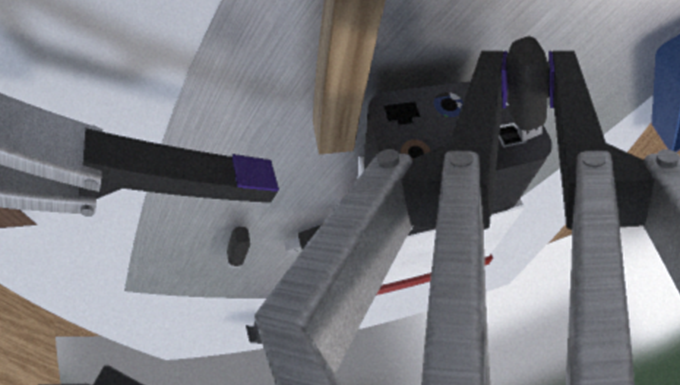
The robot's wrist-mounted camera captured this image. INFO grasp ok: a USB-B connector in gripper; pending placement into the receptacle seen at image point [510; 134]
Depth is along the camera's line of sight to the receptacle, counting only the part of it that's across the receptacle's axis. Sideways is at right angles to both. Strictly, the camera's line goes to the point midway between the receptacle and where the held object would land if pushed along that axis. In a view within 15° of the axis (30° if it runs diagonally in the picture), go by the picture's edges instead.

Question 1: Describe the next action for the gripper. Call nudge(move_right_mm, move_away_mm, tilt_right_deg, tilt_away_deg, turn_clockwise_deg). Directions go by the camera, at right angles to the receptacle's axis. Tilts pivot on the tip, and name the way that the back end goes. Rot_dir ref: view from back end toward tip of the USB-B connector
nudge(-5.1, -4.7, 14, 15, 2)

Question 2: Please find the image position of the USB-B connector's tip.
(527, 130)

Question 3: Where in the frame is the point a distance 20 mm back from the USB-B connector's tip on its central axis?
(527, 103)

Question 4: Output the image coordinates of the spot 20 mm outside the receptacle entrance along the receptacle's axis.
(527, 102)

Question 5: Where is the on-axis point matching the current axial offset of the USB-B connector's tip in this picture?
(511, 132)

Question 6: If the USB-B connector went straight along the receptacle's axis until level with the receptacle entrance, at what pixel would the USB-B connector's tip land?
(526, 132)
